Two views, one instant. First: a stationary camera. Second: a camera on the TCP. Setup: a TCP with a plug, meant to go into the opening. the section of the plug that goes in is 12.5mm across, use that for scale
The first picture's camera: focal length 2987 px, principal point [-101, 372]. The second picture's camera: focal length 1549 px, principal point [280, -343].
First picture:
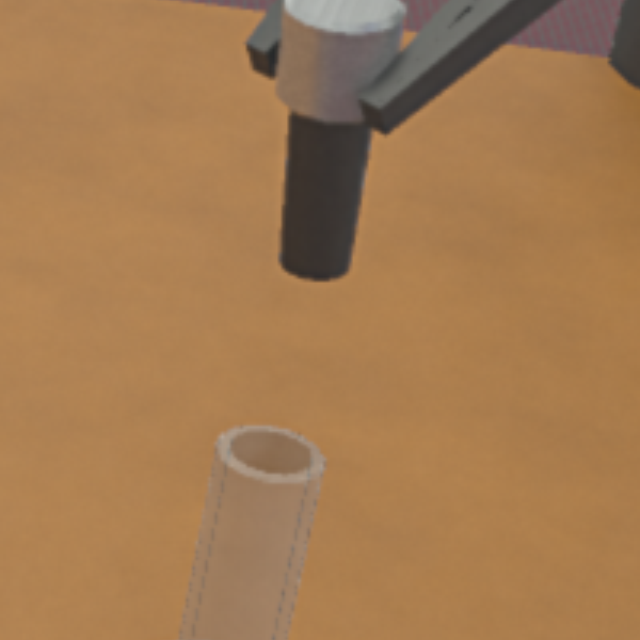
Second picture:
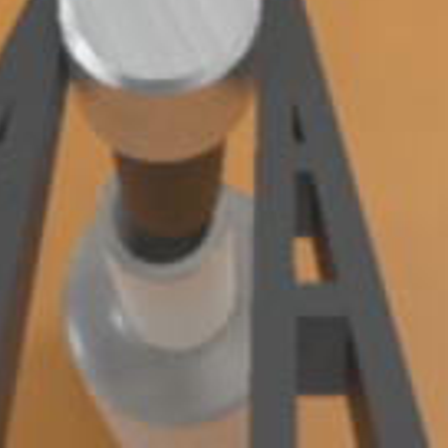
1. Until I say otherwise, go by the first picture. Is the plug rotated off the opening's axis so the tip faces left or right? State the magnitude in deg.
right, 4 deg
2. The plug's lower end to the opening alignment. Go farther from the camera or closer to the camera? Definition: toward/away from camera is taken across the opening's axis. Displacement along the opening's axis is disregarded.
closer
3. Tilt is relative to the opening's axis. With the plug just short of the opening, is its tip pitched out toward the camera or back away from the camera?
Back away from the camera
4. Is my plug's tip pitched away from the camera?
Yes.
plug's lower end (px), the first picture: [314, 263]
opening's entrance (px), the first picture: [271, 452]
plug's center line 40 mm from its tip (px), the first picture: [342, 26]
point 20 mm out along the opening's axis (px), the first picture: [294, 340]
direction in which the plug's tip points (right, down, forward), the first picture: [-0.03, 0.84, 0.54]
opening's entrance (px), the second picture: [162, 211]
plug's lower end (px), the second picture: [171, 187]
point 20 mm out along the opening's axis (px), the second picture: [153, 166]
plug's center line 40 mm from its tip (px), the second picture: [161, 18]
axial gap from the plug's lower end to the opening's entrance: 31 mm
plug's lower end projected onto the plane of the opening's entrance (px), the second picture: [183, 255]
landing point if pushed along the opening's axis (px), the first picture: [279, 434]
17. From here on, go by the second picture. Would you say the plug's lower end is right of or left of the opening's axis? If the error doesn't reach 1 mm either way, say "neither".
right
